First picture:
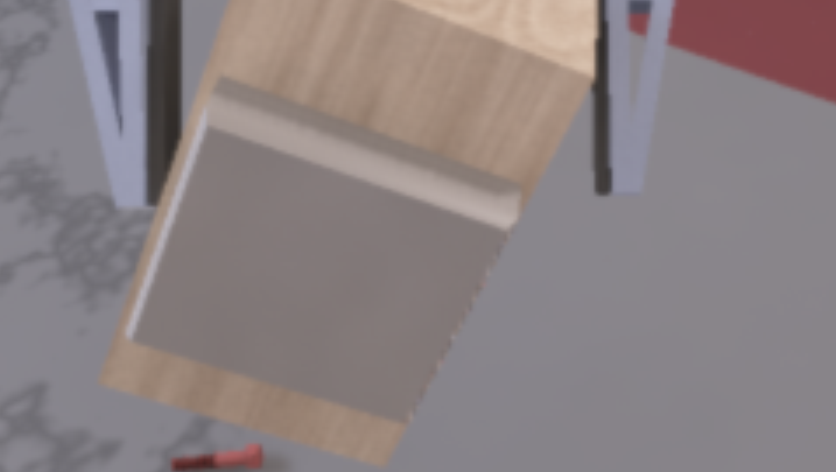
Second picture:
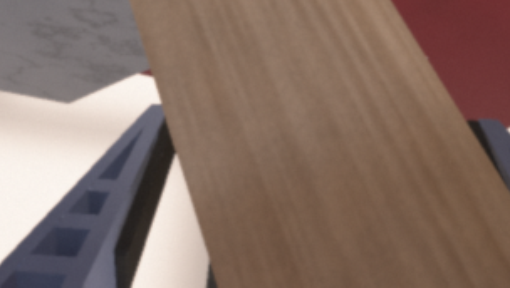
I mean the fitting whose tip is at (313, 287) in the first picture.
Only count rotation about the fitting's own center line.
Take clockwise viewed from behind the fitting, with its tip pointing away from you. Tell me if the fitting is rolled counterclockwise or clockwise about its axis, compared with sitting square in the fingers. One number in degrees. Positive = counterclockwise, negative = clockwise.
+26
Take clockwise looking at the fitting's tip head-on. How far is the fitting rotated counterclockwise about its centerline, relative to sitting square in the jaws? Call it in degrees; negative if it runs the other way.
-26
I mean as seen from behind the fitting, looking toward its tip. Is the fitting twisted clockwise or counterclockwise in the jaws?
Counterclockwise
